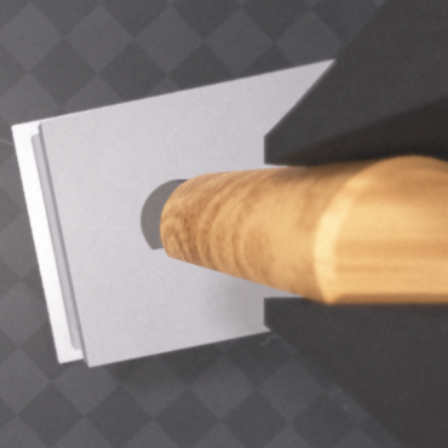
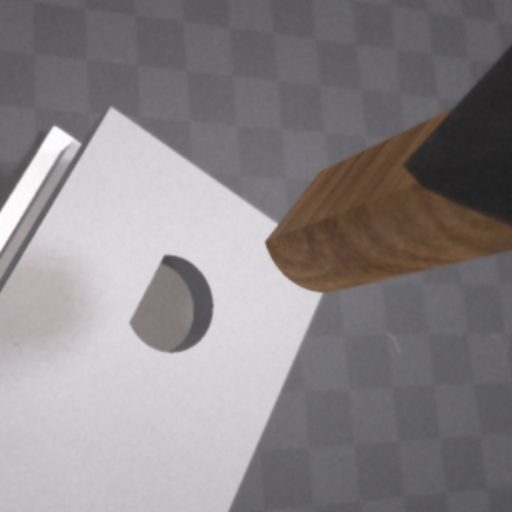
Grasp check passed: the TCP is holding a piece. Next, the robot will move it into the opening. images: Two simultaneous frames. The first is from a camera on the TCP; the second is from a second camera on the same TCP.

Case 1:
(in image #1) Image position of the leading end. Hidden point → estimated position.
(210, 226)

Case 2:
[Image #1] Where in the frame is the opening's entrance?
(181, 220)

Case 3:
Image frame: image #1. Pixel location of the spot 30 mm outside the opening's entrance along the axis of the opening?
(236, 217)

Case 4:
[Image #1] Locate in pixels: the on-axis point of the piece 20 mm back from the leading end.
(269, 233)

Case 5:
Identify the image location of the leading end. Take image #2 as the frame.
(313, 232)

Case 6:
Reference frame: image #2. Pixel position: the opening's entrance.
(169, 303)

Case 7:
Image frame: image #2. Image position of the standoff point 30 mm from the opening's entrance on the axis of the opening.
(270, 278)

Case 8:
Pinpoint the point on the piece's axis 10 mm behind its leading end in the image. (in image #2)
(360, 214)

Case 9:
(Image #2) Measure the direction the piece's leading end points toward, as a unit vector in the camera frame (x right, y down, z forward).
[-0.31, 0.22, 0.93]

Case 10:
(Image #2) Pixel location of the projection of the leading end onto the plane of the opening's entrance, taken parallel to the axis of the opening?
(184, 272)

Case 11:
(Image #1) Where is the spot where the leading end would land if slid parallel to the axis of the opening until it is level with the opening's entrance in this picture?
(151, 226)

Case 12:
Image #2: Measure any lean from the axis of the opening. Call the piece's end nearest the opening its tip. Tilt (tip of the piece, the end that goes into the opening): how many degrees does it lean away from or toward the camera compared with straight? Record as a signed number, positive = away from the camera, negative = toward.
3°

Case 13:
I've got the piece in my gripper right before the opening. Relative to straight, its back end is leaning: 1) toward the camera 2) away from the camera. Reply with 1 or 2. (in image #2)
1

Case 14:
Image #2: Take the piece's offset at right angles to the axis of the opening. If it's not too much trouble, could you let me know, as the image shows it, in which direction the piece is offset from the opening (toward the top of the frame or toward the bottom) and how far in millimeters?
Toward the top of the frame, 4.2 mm

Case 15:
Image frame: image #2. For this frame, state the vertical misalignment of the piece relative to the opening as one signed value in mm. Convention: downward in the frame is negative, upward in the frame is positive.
+4.2 mm

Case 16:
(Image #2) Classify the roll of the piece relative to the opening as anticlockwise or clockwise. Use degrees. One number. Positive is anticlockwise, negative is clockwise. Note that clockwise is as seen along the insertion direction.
-12

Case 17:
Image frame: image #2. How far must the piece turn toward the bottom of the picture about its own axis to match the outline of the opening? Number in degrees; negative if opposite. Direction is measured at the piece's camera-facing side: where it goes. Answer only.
+12

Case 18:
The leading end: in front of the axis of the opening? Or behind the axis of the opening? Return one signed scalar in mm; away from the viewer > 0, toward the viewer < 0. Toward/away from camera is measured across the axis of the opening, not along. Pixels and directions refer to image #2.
+4.1

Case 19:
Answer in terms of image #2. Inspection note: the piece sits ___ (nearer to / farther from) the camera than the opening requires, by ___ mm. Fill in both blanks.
Farther from, 4.1 mm
